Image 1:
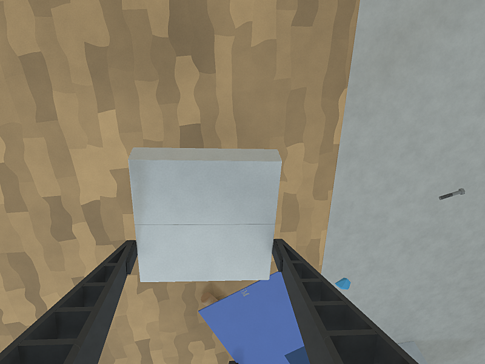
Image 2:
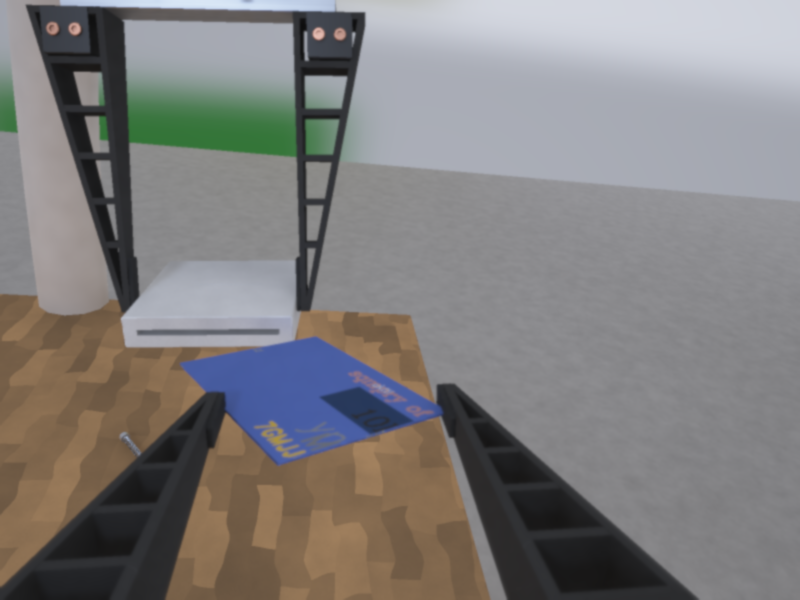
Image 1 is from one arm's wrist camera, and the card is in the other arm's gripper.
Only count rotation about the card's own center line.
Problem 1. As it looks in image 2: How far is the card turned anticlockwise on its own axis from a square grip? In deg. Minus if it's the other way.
+1
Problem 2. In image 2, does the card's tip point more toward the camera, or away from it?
Away
